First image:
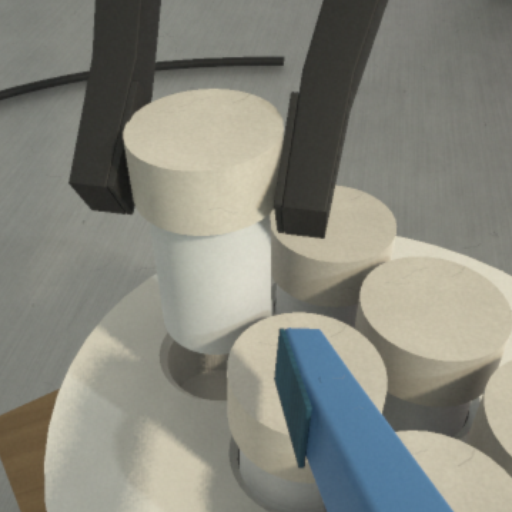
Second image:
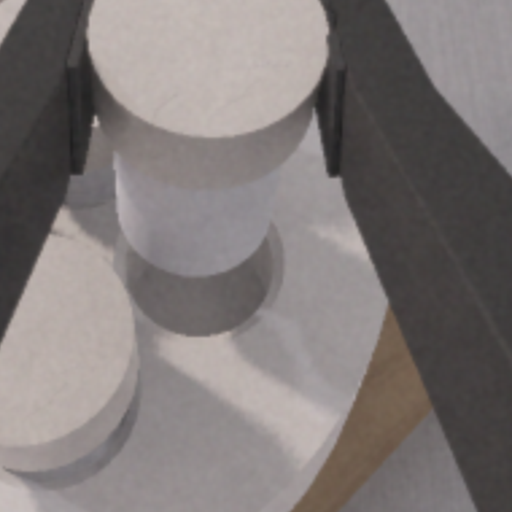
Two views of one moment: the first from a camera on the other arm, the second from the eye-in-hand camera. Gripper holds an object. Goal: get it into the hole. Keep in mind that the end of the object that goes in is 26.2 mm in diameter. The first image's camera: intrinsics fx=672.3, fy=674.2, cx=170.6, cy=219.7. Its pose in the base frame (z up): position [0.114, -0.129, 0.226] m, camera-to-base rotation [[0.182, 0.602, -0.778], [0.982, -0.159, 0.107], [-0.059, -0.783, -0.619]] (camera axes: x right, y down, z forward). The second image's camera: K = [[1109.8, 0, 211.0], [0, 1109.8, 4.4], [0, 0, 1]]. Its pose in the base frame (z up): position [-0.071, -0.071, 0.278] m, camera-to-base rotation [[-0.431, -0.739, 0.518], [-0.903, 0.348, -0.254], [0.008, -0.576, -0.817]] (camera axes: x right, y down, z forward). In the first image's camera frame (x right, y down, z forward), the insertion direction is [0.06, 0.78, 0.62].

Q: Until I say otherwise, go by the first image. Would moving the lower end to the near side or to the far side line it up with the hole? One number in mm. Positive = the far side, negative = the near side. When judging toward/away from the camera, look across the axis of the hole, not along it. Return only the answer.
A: 3
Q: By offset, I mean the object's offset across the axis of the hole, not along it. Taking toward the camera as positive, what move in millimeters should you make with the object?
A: -3 mm
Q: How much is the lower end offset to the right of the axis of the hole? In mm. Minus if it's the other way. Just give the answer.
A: 0
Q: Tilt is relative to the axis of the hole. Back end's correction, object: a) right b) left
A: a
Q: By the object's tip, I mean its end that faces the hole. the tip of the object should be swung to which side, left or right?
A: left
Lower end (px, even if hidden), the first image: [217, 315]
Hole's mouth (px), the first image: [217, 353]
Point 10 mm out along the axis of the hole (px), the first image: [217, 327]
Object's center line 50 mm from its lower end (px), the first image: [203, 139]
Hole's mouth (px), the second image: [199, 259]
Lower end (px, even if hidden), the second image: [194, 204]
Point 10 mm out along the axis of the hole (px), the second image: [199, 237]
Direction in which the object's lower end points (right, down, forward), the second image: [-0.05, 0.58, 0.82]
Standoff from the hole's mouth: 17 mm
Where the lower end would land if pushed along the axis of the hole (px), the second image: [195, 245]
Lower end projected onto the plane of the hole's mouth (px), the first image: [218, 361]
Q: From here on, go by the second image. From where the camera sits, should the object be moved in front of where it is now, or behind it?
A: in front
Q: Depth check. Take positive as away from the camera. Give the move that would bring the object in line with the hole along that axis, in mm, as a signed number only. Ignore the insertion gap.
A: -3
